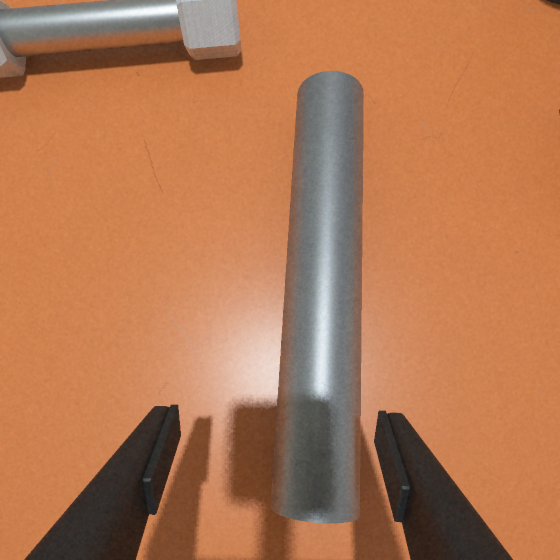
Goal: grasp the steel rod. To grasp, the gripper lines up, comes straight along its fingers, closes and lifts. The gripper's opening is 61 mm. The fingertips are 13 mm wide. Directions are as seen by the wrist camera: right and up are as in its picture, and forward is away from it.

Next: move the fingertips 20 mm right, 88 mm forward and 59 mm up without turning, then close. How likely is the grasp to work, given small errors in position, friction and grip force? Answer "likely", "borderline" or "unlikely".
borderline
